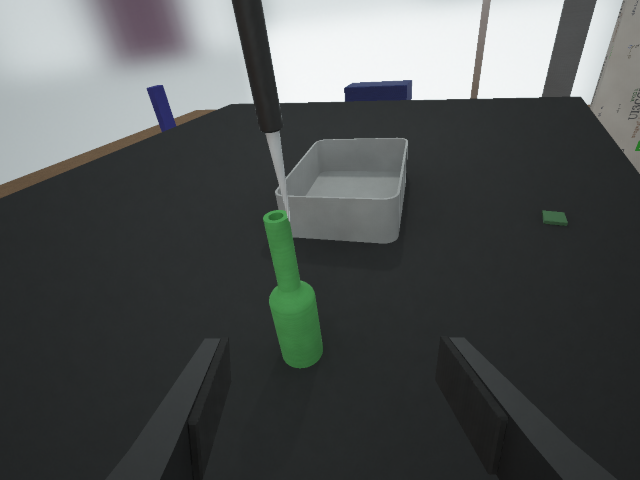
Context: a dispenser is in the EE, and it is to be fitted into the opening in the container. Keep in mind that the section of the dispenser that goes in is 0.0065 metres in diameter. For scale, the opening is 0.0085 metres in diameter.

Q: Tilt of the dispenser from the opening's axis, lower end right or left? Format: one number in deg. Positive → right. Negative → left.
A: +1
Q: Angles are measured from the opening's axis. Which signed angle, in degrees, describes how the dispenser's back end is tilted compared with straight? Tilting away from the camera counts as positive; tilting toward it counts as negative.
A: -2°
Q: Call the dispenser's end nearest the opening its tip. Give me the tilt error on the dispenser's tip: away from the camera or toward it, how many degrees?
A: Away from the camera, 2°
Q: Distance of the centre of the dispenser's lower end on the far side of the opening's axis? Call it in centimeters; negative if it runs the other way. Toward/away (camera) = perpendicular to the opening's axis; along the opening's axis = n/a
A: -0.86
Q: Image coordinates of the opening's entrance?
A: (275, 216)
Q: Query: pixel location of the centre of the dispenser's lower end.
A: (289, 220)
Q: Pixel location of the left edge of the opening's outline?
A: (268, 217)
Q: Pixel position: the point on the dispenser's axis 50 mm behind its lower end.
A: (271, 127)
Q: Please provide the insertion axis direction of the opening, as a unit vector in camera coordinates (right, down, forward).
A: [0.12, 0.84, 0.53]
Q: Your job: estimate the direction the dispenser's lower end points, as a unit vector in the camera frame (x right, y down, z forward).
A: [0.13, 0.82, 0.56]
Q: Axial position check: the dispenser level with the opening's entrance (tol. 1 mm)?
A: yes
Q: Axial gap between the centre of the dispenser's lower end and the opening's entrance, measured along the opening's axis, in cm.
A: 0.06 cm
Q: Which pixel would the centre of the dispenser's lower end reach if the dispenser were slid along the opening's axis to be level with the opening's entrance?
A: (289, 221)
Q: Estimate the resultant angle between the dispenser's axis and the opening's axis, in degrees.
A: 2 deg
